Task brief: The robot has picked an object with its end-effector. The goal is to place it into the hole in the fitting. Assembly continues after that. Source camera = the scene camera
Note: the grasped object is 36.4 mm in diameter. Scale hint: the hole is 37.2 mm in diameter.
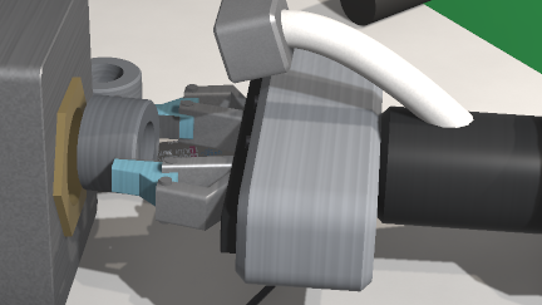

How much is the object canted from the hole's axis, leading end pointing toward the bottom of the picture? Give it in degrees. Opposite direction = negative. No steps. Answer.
-4
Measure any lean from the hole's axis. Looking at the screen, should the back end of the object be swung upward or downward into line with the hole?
upward
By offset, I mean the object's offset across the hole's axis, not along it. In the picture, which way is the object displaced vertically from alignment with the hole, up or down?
Up
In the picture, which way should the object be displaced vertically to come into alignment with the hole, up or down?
Down
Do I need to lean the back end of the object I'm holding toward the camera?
No.
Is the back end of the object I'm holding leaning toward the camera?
Yes.
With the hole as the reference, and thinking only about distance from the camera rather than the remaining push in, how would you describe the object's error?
Further from the camera than the target
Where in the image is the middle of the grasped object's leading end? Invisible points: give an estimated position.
x=91, y=142
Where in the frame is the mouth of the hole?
x=76, y=156
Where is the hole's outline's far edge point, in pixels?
x=85, y=156
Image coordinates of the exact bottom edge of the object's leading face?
x=86, y=189
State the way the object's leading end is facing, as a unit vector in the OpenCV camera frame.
[-0.99, -0.09, 0.14]
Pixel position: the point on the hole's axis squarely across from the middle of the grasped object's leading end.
x=87, y=156
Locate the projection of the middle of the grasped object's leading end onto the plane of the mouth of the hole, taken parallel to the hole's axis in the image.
x=81, y=141
